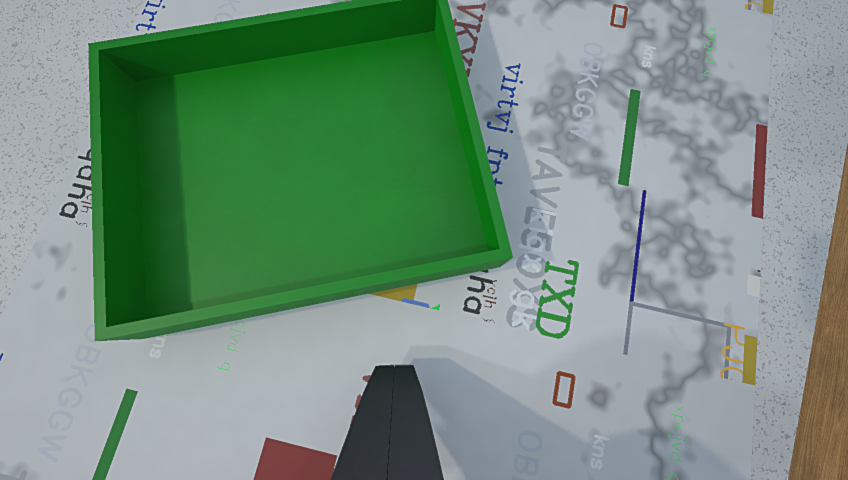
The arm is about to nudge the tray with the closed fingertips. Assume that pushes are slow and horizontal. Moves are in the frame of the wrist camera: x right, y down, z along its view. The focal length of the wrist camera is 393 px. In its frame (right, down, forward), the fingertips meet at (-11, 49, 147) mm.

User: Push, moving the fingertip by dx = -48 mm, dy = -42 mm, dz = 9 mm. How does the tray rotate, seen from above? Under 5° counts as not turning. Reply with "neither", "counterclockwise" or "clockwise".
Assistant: clockwise
